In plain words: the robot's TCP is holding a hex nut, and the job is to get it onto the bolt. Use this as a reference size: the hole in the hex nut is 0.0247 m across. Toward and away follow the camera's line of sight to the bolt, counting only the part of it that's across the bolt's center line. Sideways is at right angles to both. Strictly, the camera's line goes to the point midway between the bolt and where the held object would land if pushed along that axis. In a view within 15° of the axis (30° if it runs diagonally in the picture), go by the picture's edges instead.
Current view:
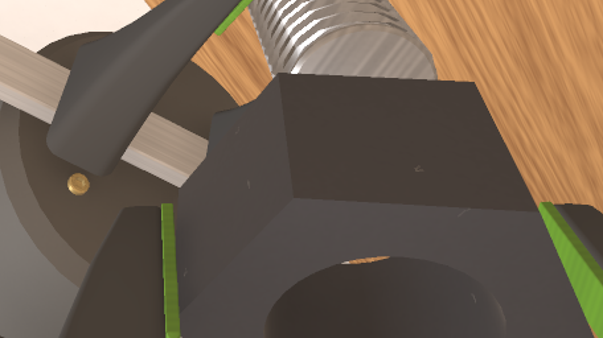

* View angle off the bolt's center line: 32.9 degrees
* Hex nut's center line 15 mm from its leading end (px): x=372, y=295
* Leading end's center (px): x=351, y=197
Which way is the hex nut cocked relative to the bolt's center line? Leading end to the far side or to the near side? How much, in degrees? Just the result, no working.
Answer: Near side, 5.1 degrees
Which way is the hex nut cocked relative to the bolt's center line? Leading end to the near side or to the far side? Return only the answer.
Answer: Near side
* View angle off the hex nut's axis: 45.2 degrees
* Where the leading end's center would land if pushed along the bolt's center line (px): x=319, y=120
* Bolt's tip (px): x=362, y=96
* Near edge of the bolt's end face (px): x=335, y=38
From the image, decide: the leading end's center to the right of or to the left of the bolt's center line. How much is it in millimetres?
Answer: Left, 7.4 mm
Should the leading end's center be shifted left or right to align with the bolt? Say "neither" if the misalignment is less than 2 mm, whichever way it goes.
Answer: Right
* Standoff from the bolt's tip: 19.0 mm
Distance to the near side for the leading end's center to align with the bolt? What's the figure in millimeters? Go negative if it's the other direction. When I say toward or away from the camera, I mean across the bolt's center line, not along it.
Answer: 0.8
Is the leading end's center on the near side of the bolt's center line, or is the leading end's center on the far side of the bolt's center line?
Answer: Far side
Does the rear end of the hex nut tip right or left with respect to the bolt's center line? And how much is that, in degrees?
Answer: Left, 8.2 degrees
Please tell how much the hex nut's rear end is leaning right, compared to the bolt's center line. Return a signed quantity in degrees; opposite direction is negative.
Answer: -8.2
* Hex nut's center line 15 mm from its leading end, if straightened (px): x=387, y=281
